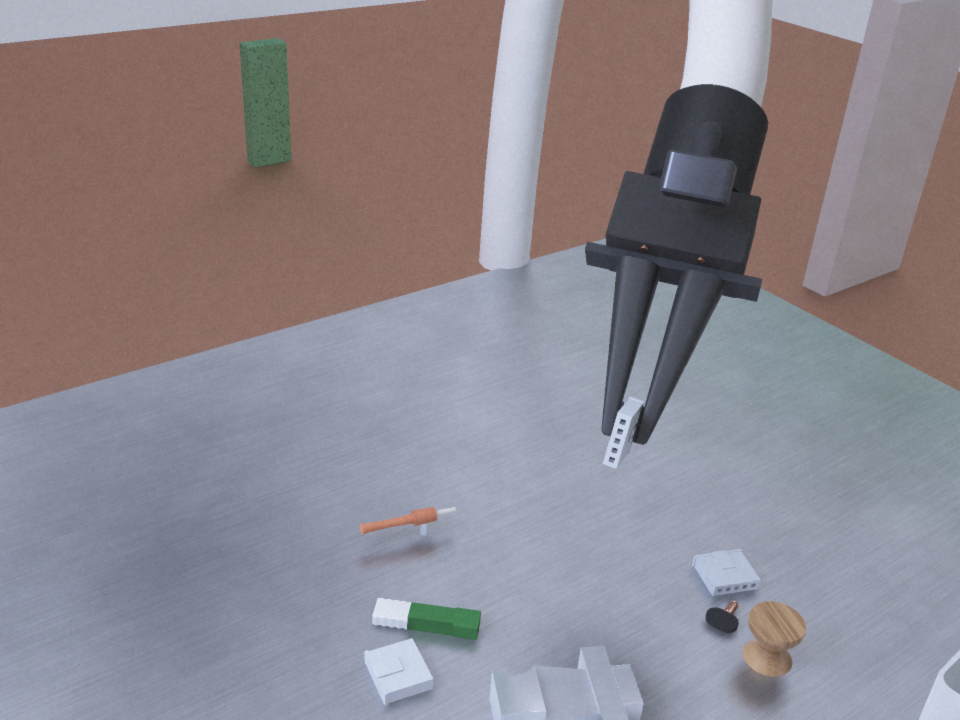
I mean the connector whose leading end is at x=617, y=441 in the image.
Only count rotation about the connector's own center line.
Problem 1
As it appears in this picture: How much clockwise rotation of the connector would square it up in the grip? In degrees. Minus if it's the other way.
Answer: -4

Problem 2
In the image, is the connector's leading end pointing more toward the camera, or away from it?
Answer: toward

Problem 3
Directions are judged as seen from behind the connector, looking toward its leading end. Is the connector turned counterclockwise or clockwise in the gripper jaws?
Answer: counterclockwise

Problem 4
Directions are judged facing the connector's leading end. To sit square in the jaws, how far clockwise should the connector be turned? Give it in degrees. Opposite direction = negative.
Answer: -4
